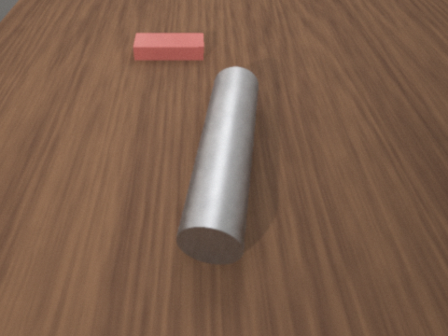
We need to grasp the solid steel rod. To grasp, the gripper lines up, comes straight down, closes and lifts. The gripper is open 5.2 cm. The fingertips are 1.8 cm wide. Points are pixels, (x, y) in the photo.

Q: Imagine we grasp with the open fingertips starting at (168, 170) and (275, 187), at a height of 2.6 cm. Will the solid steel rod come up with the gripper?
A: No.
